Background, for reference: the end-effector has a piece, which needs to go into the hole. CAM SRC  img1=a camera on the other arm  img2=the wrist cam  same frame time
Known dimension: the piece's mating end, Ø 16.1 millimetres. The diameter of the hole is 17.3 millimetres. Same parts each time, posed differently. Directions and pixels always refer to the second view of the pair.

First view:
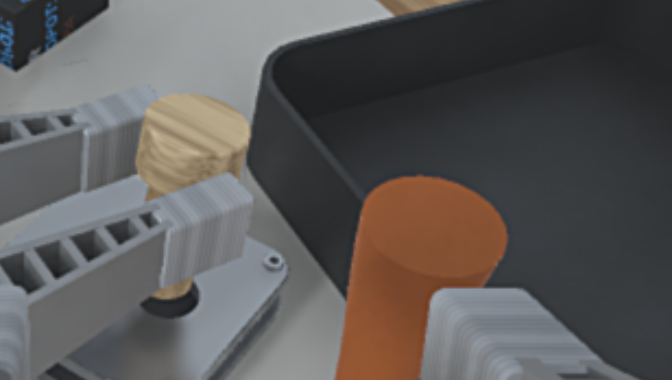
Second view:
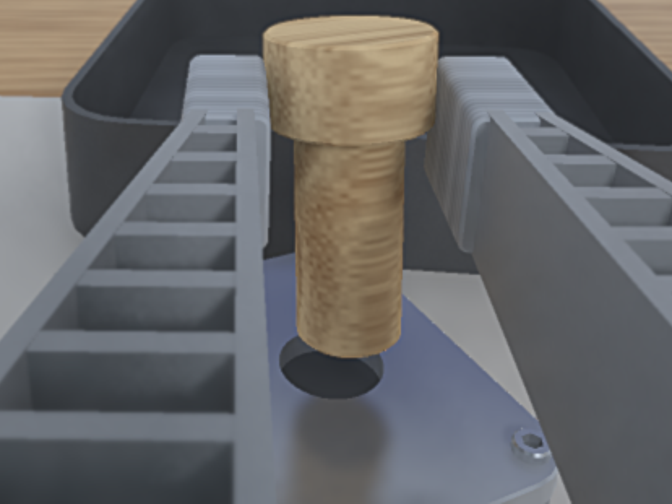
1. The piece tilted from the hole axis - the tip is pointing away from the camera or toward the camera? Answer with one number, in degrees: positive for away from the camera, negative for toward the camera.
-7

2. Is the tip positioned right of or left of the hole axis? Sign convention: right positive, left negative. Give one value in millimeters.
+2

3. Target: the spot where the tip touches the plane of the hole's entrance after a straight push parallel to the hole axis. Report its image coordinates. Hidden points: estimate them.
[344, 380]

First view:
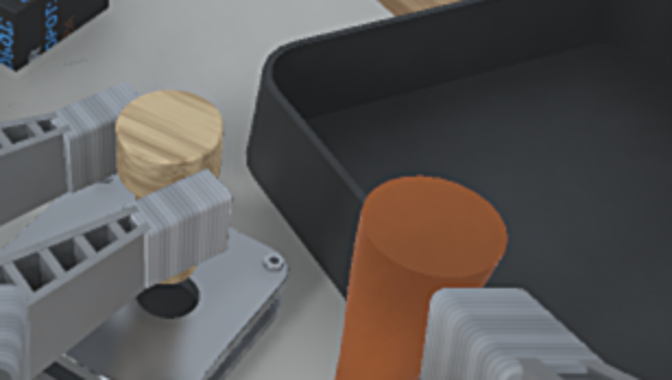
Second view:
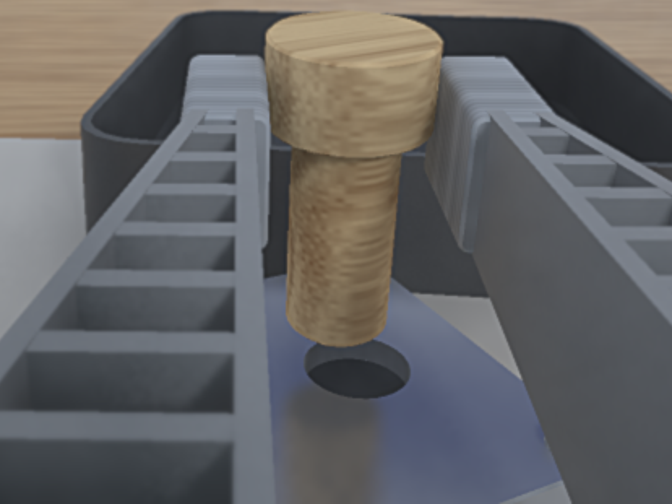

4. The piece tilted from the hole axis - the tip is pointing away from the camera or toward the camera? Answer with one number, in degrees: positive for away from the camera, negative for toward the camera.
+5

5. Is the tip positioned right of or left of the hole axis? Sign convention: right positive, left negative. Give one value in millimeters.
-4

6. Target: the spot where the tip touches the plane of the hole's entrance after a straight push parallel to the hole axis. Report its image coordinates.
[333, 361]

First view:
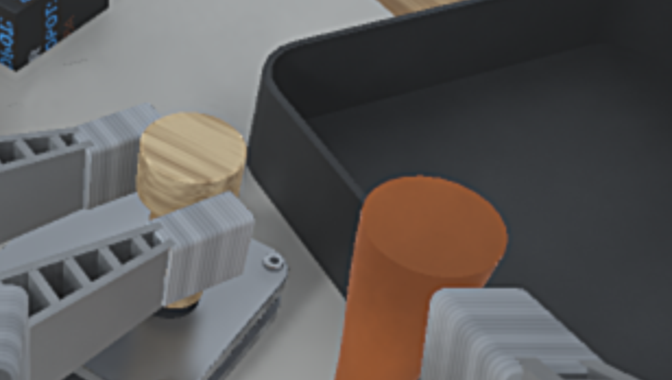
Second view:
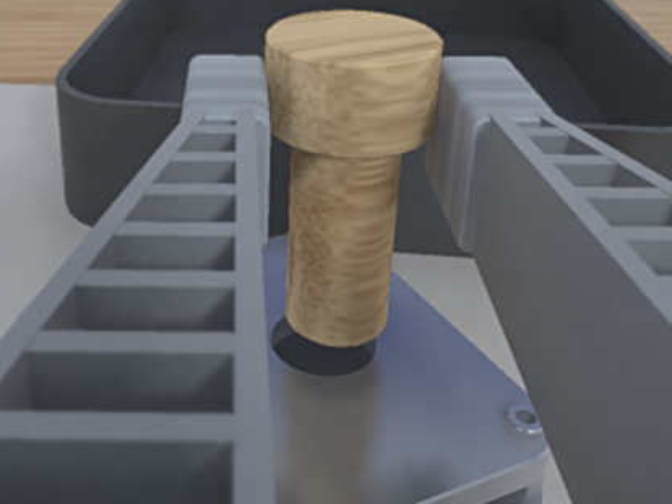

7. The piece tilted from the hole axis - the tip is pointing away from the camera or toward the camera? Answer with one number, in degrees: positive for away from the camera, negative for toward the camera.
0

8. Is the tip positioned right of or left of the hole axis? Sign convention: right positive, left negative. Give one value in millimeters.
+2

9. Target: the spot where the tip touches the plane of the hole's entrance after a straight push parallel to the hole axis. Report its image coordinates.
[334, 340]

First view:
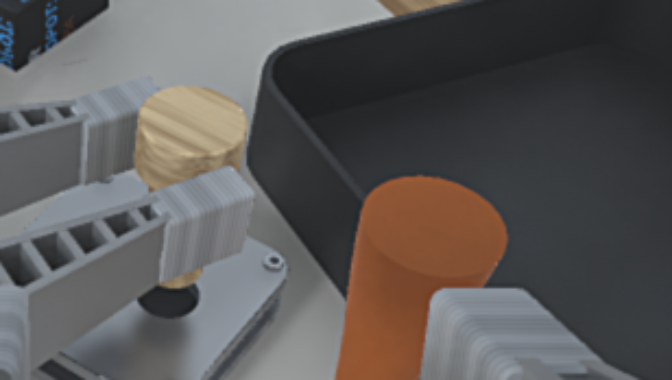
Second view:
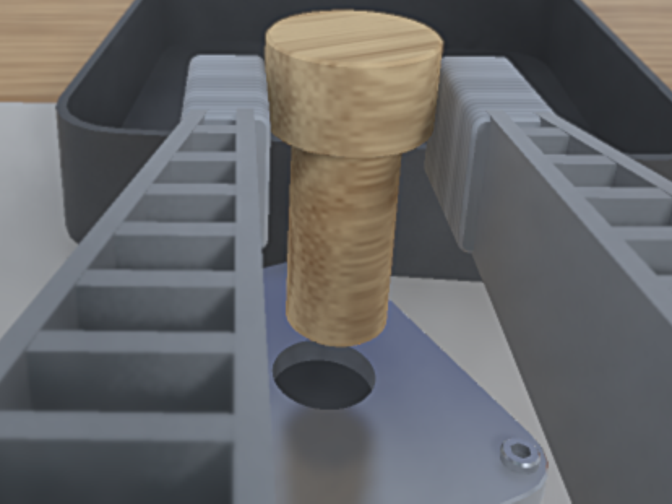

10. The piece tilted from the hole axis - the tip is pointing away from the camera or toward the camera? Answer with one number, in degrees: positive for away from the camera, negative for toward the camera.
0

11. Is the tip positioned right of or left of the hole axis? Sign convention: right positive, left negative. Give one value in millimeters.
+1

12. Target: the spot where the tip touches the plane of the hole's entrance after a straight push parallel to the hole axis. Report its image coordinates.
[331, 377]

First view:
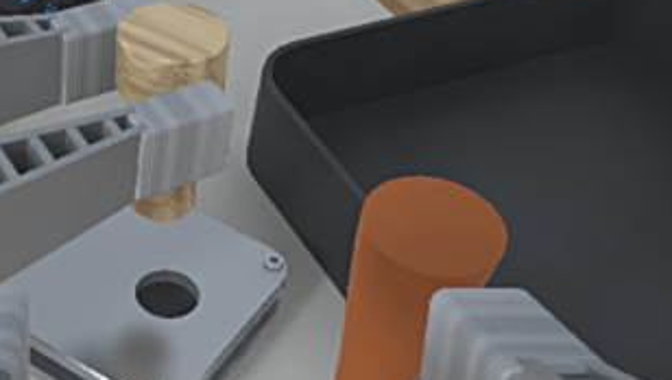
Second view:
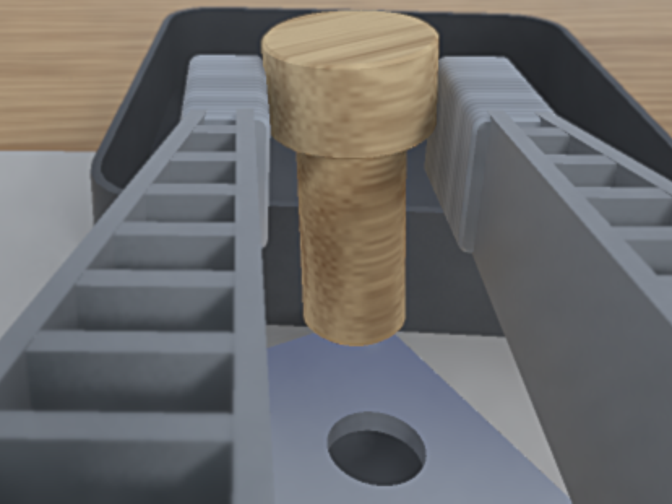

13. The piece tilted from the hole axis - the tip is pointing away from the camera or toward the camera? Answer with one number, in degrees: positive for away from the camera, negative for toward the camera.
+1

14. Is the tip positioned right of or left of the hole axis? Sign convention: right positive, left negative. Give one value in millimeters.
-5

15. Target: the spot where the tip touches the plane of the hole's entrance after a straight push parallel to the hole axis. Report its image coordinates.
[344, 452]

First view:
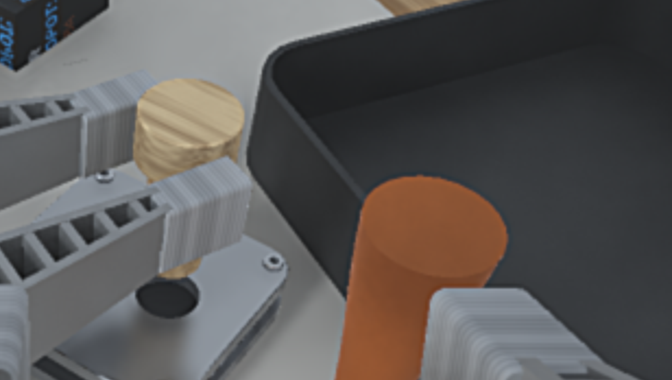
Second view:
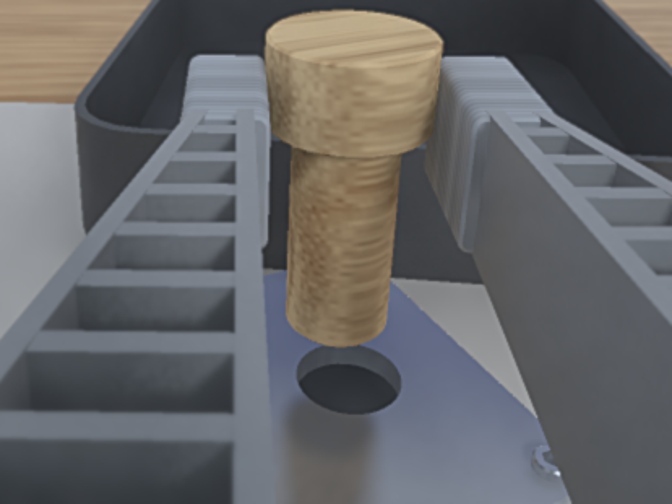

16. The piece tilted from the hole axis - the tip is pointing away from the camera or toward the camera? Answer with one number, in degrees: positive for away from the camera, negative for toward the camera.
0

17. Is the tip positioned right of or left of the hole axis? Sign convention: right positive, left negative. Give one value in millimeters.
-3

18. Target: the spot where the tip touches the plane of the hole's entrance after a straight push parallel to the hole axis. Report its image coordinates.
[332, 371]
